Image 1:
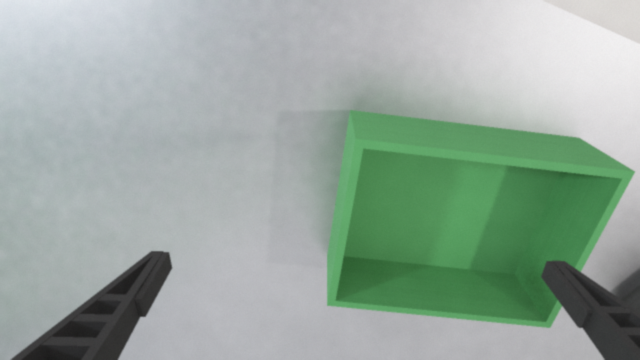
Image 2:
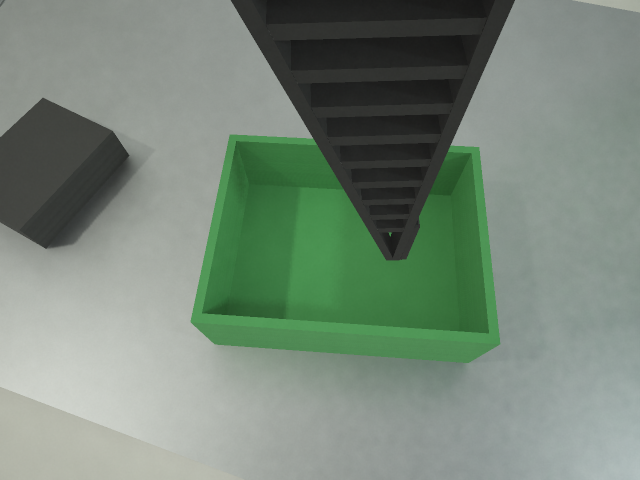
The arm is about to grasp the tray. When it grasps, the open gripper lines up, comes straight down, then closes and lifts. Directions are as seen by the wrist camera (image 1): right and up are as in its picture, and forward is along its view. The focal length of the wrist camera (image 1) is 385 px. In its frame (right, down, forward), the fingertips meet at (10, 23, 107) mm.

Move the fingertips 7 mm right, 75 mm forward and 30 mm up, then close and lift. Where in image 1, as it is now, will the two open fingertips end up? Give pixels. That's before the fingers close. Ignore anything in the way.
(246, 162) and (464, 167)

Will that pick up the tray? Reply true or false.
true

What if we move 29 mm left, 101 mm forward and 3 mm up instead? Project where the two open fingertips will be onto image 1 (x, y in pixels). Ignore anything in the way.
(189, 216) and (380, 220)

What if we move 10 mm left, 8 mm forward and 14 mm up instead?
(149, 207) and (494, 215)

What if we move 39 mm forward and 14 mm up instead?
(211, 201) and (482, 207)

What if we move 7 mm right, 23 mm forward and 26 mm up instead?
(217, 169) and (523, 176)

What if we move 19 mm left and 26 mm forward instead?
(145, 243) and (442, 250)
